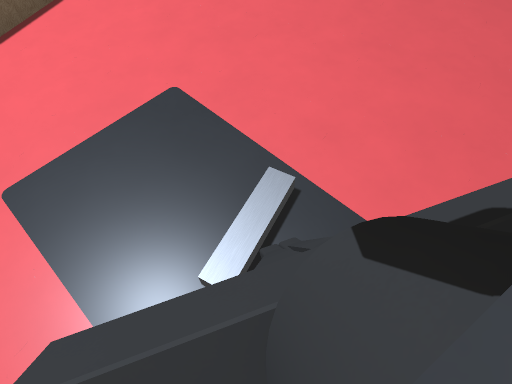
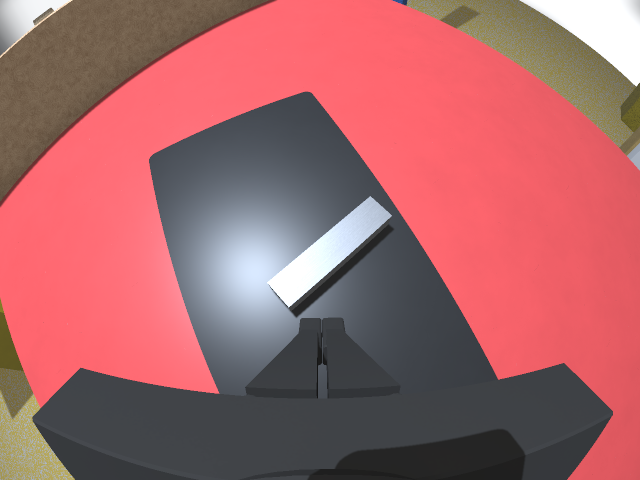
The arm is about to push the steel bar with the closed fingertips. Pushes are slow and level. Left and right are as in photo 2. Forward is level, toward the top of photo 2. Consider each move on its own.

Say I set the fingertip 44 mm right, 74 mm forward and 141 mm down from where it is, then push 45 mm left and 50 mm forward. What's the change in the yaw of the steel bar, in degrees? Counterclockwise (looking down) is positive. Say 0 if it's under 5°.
45

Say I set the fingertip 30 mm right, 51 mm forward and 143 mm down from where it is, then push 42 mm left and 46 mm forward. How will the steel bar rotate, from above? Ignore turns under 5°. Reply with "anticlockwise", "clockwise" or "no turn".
clockwise

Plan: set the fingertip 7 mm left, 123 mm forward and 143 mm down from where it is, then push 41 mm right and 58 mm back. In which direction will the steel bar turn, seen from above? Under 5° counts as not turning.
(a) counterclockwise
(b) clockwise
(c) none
b

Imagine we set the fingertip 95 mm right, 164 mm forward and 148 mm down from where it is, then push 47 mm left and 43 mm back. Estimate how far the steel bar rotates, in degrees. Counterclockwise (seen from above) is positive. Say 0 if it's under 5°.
0

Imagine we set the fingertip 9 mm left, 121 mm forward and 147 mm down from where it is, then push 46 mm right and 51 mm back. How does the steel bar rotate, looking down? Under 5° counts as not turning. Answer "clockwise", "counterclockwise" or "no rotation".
clockwise

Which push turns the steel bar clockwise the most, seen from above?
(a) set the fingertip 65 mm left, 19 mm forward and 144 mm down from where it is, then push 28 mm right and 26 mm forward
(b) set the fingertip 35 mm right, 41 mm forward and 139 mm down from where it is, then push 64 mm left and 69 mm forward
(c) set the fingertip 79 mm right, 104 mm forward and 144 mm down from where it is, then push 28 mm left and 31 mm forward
(b)

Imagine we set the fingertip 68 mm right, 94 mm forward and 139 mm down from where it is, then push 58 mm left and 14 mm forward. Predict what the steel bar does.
It slides, and turns counterclockwise by about 30° (seen from above).

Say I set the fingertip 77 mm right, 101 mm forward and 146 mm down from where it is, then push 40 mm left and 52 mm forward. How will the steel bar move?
It slides, and turns counterclockwise by about 30° (seen from above).

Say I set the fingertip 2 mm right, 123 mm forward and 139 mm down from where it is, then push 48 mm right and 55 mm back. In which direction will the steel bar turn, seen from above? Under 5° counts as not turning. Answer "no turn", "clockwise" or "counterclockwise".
clockwise

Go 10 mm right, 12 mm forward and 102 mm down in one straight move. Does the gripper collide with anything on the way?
No

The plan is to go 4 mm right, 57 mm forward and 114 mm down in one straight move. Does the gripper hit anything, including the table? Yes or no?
No
